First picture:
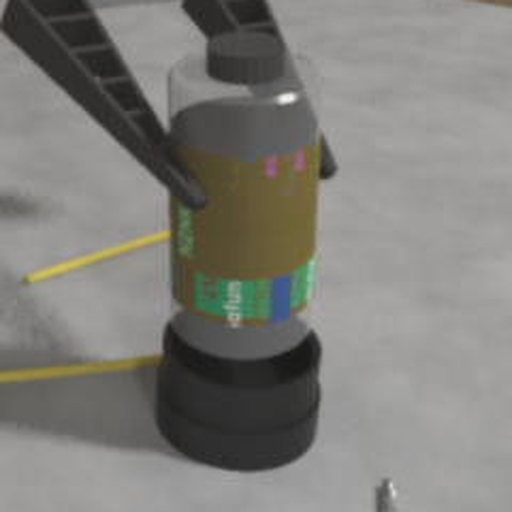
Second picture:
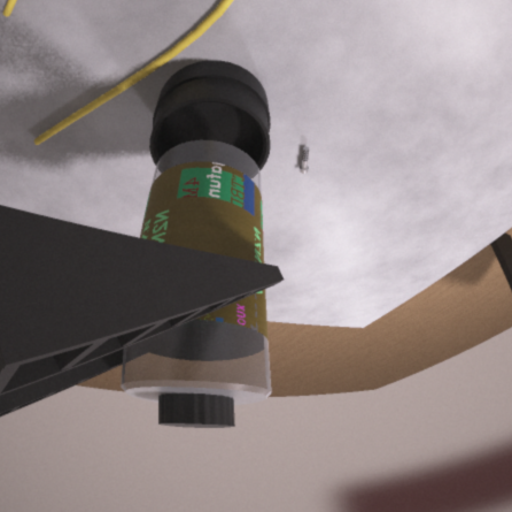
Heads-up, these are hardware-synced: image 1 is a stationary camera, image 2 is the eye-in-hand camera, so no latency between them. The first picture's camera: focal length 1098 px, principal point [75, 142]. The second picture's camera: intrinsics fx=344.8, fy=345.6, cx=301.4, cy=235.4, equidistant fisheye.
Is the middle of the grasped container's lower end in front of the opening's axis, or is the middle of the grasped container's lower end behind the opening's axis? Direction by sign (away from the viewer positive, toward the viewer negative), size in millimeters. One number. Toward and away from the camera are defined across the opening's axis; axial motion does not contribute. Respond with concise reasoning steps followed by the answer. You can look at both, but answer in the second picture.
The second picture: leading end at [207, 179], opening at [209, 149]
The first picture: leading end at [240, 320], opening at [241, 341]
Let g be the gap along the axis, d the offset away from the second picture's camera, and s the offset to the right in the second picture
s ≈ -0.1 mm
In the second picture it looks 17.5 mm out along the axis: 0.64 g + 0.77 d = 17.5
In the first picture it looks 9.5 mm out along the axis: 0.83 g - 0.55 d - 0.09 s = 9.5
Solving: g = 17.1 mm, d = 8.5 mm
Final answer: 8.5
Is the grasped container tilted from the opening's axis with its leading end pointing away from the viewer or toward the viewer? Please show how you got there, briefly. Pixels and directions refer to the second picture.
If it were straight, the grasped container would be seen about 45° from end-on
It's seen about 47° from end-on
Its back end leans 47 - 45 = 2° away from the viewer, so its leading end points toward the viewer
Final answer: toward
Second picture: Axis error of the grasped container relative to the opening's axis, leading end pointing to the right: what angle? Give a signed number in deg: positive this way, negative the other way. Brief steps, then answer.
Leading end at [207, 179]
50 mm back along its center line: [201, 251]
If it were straight, that would be at [205, 249]
The difference has a component of 4.8 px to the left
At about 1.95 px/mm, that's 4.8 / 1.95 = 2.5 mm
Its back end leans asin(2.5 / 50) = 3° that way, so its leading end points to the right
Final answer: 3
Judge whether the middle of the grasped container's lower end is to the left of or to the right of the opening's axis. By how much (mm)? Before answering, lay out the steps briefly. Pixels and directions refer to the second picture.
Leading end at [207, 179], opening at [209, 149]
Gap along the axis ≈ 17.0 mm
Pushed straight in, it lands at [208, 160]
Its miss has a component of 0.2 px to the left
Scale that way ≈ 1.59 px/mm
Offset = 0.2 / 1.59 = 0.1 mm
Final answer: left, 0.1 mm
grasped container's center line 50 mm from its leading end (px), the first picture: [242, 225]
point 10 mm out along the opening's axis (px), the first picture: [243, 323]
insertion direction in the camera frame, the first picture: [-0.01, 0.91, 0.41]
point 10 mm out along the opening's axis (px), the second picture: [209, 160]
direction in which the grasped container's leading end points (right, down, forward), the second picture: [-0.09, -0.83, 0.56]
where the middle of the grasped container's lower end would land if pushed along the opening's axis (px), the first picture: [237, 351]
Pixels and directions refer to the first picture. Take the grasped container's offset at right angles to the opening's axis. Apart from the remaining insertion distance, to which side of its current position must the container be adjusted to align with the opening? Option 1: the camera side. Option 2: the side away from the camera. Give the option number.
2
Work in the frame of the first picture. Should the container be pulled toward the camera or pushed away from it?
pushed
